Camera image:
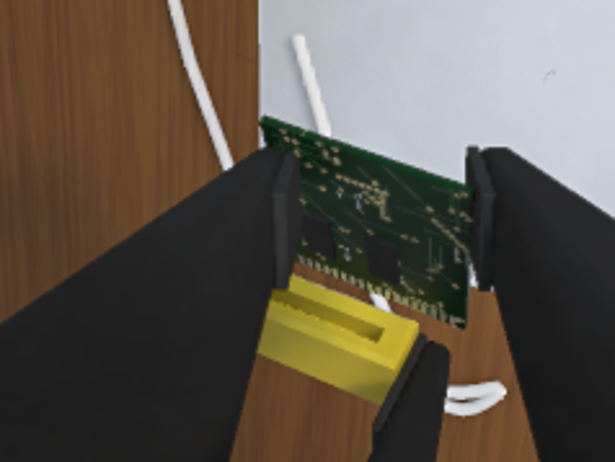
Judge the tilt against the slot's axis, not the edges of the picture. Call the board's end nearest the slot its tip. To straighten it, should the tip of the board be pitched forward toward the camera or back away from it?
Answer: The tip should be pitched forward toward the camera.
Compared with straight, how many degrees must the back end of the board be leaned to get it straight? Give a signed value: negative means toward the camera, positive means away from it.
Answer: +8.8°
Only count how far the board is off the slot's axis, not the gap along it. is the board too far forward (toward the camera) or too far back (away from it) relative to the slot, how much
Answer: too far forward, 6.5 mm
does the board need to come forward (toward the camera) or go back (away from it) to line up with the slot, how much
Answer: back, 6.5 mm
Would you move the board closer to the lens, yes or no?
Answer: No
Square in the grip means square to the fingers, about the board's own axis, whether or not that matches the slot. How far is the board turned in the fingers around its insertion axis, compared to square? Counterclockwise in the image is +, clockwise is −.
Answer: -25.1°
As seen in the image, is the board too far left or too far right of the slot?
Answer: Too far right
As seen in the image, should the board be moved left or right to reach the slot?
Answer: Left
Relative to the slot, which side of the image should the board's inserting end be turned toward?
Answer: Left
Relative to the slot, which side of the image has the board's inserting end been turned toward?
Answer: Right
